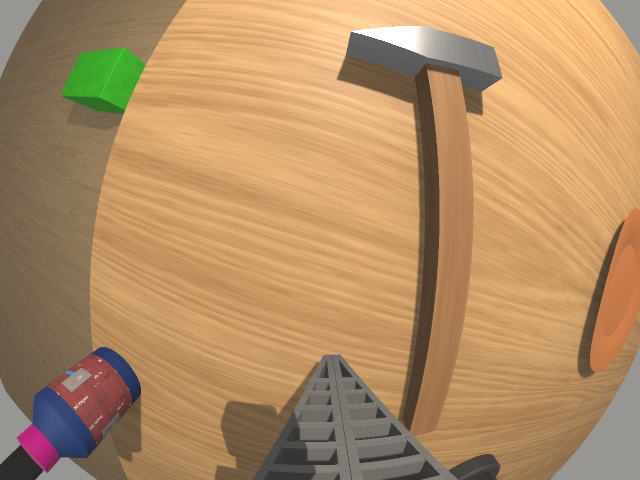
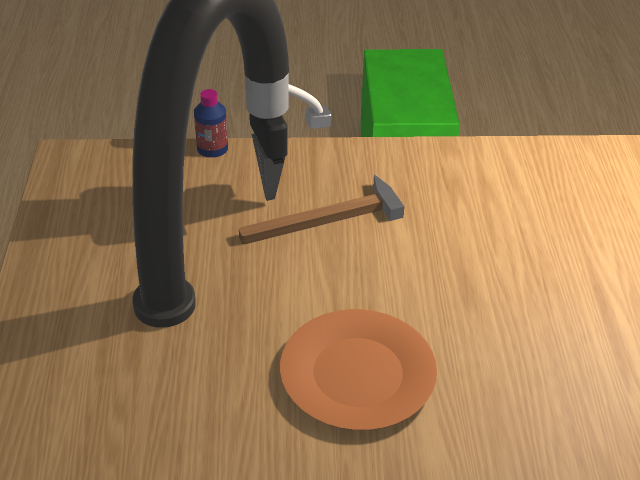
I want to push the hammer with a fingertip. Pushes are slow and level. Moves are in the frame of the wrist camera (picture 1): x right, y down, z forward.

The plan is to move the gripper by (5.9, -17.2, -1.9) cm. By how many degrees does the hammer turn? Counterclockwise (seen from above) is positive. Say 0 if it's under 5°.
0

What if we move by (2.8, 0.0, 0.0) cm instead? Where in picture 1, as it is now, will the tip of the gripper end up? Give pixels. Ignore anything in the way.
(381, 362)

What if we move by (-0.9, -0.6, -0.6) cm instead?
(315, 360)

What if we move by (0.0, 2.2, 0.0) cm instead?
(331, 395)
